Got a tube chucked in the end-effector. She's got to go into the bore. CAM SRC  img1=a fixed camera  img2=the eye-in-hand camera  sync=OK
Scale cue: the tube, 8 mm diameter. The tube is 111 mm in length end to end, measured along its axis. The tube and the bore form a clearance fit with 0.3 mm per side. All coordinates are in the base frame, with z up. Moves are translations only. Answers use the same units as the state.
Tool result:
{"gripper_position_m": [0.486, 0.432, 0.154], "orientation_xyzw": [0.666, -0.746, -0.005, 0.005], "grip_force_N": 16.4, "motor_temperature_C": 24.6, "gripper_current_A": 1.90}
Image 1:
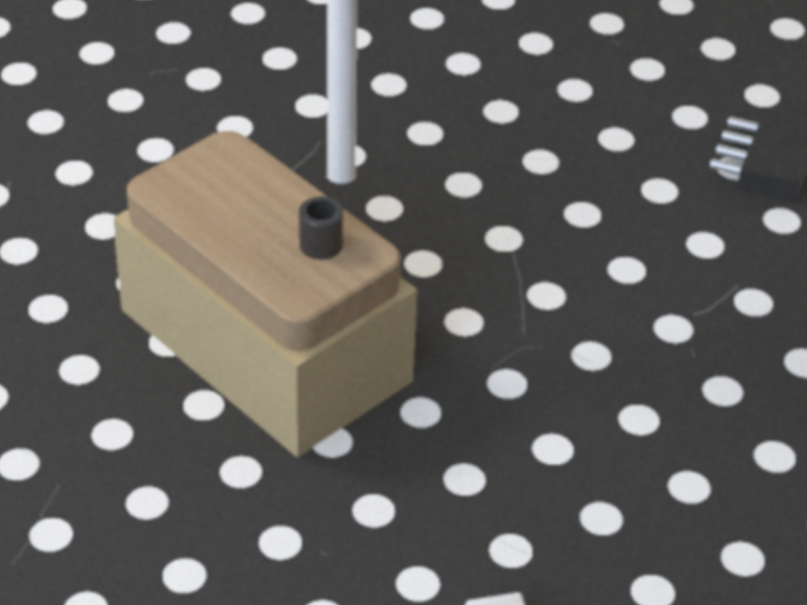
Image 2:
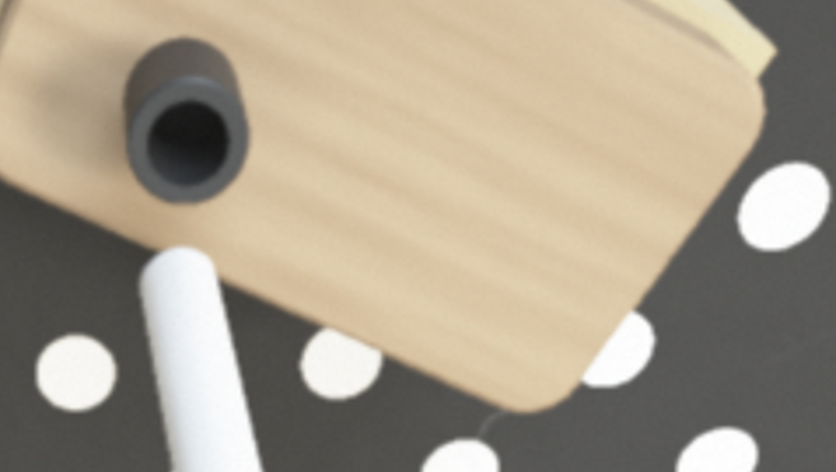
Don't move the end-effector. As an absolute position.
[0.486, 0.432, 0.154]
